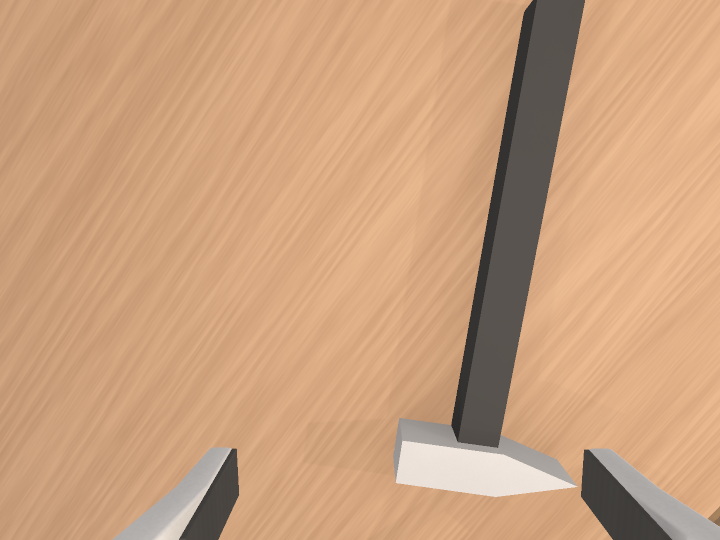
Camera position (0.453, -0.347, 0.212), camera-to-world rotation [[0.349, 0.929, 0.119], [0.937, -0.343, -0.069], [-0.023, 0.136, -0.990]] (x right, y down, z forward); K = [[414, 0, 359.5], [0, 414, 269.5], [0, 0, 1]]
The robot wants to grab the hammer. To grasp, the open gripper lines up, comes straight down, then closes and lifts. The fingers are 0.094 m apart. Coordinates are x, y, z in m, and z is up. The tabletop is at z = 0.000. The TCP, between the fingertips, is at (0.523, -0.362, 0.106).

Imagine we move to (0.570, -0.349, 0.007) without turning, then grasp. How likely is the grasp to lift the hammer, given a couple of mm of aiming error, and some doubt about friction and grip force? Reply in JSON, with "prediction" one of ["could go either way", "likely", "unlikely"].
{"prediction": "likely"}
